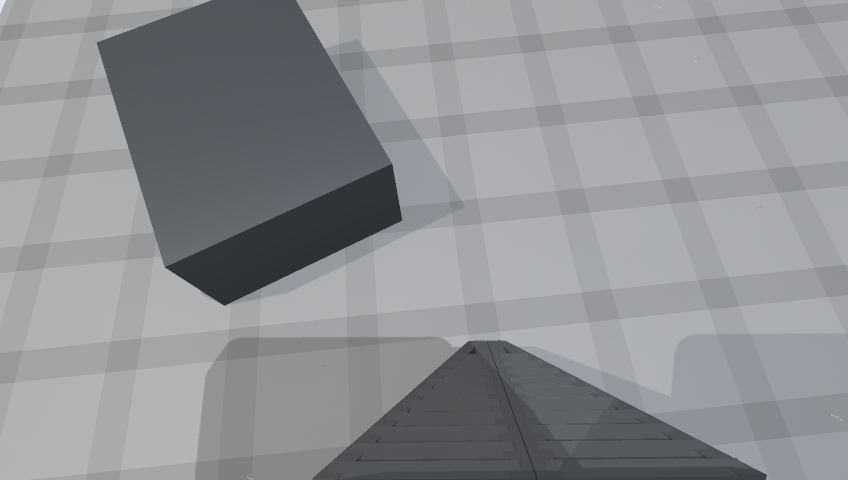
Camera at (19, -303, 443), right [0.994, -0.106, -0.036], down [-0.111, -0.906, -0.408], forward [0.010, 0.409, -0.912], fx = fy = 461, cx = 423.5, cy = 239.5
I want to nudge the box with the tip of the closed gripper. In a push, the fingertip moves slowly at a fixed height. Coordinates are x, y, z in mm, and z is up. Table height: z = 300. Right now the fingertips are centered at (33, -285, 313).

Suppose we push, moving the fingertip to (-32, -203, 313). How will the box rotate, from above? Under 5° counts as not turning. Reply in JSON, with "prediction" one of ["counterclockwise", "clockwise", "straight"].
{"prediction": "straight"}

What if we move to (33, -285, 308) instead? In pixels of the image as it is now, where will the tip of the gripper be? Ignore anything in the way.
(484, 371)

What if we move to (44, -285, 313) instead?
(524, 364)

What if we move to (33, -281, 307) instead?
(482, 357)

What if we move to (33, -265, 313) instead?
(475, 299)
